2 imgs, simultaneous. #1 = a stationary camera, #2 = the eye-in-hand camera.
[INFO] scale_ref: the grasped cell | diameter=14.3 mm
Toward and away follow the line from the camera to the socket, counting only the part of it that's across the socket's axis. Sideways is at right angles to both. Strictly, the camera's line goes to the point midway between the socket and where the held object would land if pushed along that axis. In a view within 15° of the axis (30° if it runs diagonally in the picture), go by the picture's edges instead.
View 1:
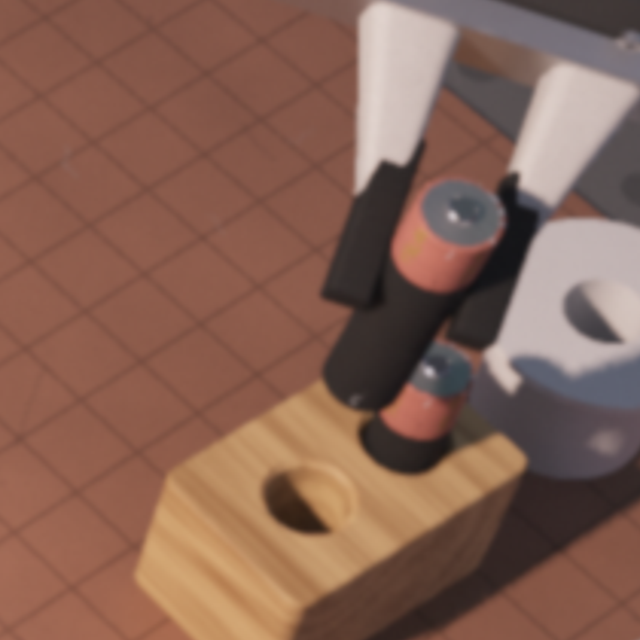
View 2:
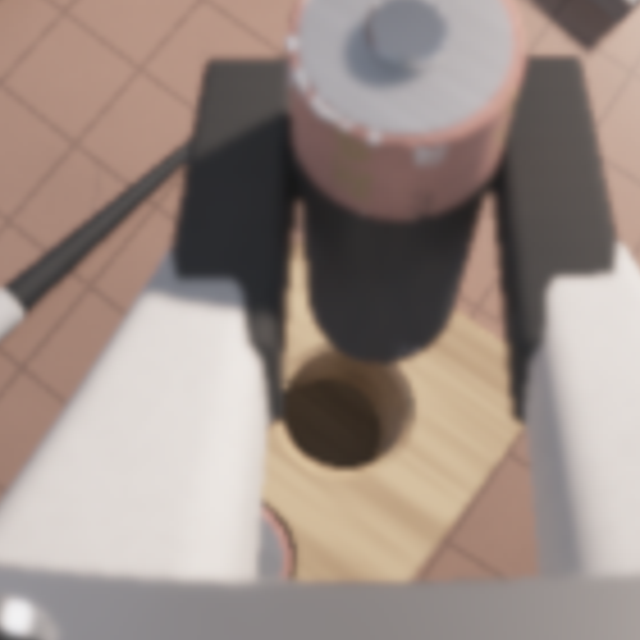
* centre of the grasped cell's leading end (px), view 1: [361, 379]
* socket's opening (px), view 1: [309, 497]
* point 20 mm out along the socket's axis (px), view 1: [336, 430]
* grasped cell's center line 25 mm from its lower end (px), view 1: [409, 299]
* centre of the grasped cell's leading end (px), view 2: [381, 294]
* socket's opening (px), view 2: [344, 408]
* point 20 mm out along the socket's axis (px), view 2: [360, 388]
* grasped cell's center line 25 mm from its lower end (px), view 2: [391, 195]
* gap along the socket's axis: 41.9 mm
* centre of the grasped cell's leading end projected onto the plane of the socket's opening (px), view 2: [343, 361]
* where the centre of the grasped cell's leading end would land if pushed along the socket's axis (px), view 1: [304, 523]

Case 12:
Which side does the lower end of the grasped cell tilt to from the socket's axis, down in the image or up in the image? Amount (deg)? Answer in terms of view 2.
5.8 degrees down

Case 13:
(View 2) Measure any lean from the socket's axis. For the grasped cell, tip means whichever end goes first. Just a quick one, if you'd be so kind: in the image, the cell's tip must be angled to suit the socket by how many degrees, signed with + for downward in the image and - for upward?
-5.8°

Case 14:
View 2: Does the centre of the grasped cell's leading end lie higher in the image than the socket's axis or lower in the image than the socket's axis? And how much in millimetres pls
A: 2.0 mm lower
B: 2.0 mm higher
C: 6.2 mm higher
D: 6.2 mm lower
C

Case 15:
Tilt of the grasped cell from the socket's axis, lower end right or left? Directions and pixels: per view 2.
right
